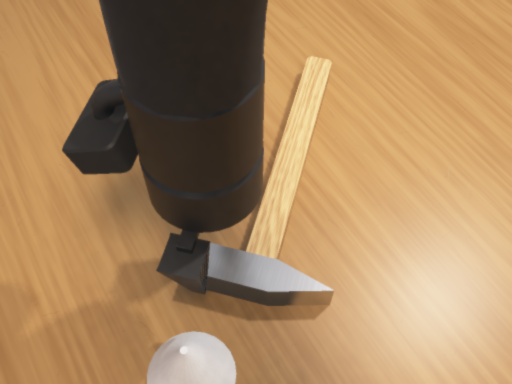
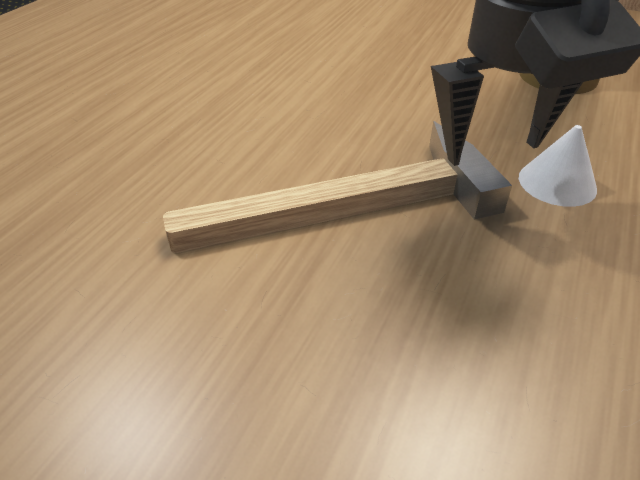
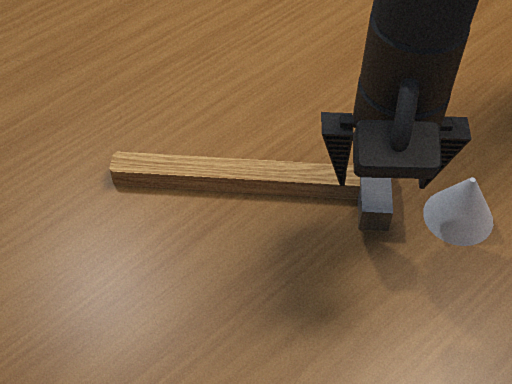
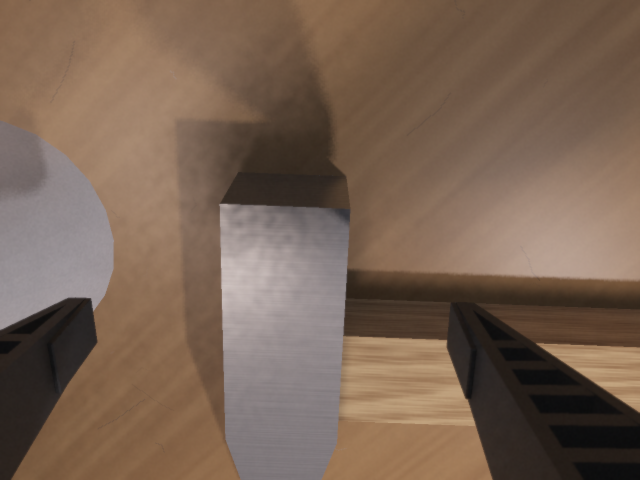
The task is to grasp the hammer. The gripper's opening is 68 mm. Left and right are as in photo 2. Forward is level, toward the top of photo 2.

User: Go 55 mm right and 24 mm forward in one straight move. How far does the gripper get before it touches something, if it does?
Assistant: About 40 mm
